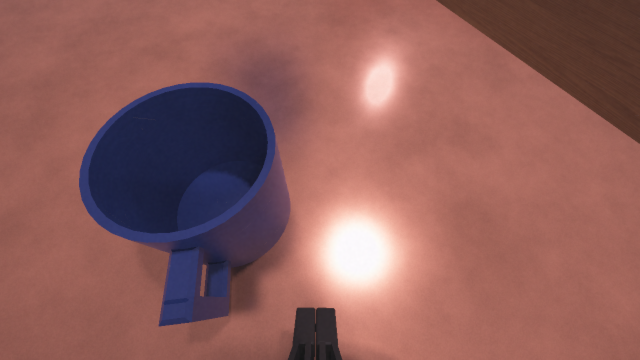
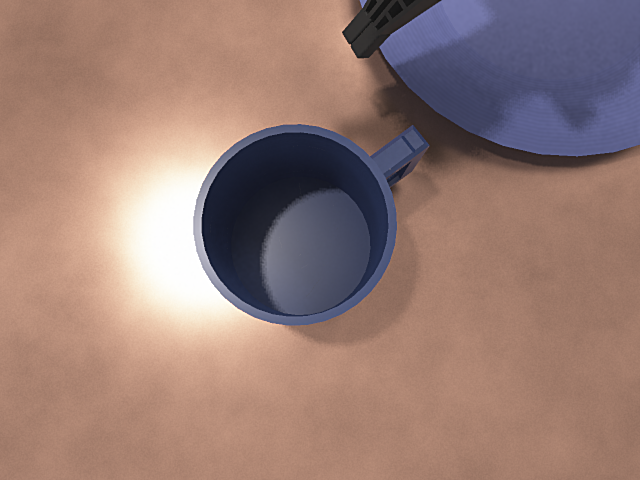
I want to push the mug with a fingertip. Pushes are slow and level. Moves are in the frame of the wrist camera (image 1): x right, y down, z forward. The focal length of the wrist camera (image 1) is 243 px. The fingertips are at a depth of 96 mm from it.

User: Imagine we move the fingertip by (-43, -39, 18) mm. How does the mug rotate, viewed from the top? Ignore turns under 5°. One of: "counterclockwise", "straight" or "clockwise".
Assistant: straight

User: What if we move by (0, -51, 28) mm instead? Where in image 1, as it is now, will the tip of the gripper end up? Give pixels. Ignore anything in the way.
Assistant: (316, 186)

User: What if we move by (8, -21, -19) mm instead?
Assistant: (339, 283)
